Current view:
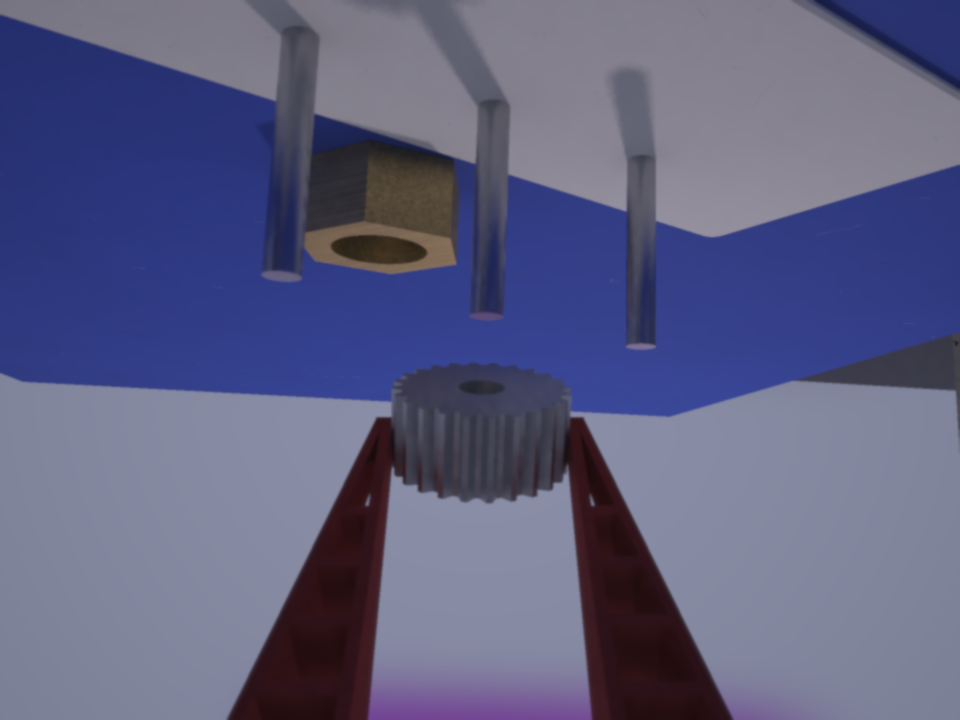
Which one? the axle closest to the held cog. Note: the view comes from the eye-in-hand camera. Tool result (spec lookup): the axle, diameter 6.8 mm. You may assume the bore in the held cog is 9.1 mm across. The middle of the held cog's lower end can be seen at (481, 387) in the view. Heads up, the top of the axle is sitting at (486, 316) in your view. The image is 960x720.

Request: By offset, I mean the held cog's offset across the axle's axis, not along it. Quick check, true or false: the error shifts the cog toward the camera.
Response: True
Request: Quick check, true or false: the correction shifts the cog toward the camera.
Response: False
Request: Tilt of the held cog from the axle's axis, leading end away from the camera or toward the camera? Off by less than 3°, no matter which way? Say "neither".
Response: Toward
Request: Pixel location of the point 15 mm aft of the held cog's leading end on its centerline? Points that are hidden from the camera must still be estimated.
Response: (479, 458)
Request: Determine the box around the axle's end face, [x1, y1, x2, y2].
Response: [469, 312, 503, 320]
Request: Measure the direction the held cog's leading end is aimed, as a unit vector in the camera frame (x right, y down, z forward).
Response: [0.03, -0.96, -0.28]
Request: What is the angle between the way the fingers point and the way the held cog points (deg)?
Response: 68°
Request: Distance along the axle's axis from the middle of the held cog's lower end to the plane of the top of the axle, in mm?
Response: 14.5 mm
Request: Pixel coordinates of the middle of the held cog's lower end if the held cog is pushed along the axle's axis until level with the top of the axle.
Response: (484, 314)
